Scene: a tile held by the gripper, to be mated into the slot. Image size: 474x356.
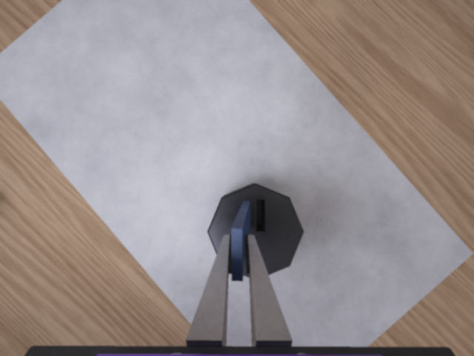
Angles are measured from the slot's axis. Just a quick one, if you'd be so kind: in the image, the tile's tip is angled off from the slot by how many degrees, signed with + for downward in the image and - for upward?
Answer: -3.8°
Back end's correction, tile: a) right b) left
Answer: a
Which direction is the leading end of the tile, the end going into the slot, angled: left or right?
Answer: right
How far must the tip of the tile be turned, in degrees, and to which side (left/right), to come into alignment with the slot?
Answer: 5.1 degrees, left
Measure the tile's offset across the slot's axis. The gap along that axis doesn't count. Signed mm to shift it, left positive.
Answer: -12 mm
